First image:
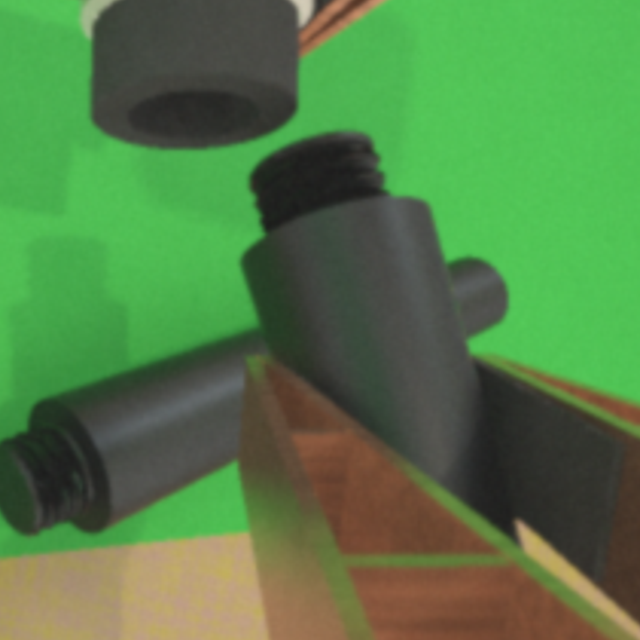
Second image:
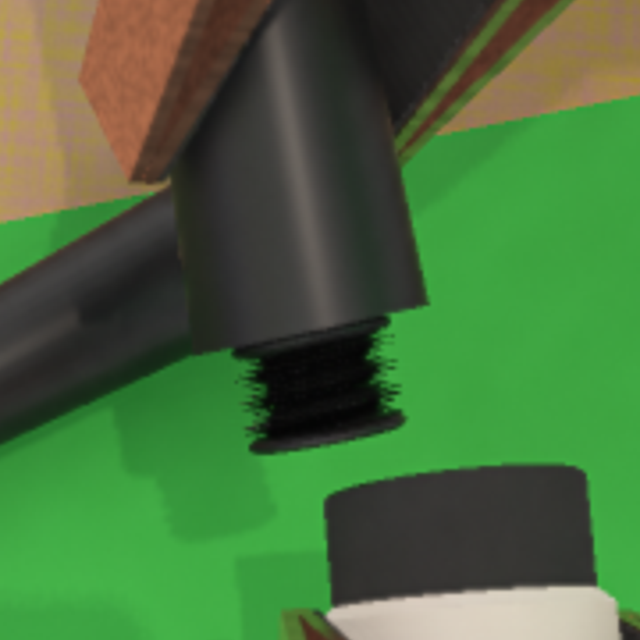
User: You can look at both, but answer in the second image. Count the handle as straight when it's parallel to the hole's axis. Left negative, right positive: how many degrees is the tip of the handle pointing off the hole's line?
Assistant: 4°
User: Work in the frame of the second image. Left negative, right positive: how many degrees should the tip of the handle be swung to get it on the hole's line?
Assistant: -4°
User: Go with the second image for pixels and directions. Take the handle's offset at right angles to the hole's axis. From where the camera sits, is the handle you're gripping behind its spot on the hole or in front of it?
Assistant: In front
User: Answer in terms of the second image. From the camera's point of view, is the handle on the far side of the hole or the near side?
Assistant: The near side
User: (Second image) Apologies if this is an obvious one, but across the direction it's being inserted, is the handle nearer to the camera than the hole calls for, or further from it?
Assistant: nearer
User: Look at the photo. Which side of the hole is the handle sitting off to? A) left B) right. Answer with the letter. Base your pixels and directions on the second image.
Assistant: A
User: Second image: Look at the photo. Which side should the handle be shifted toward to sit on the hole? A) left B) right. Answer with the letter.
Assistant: B
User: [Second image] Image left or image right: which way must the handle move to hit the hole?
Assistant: Image right
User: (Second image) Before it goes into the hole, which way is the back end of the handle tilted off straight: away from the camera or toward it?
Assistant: The back end is tilted 15° toward the camera.
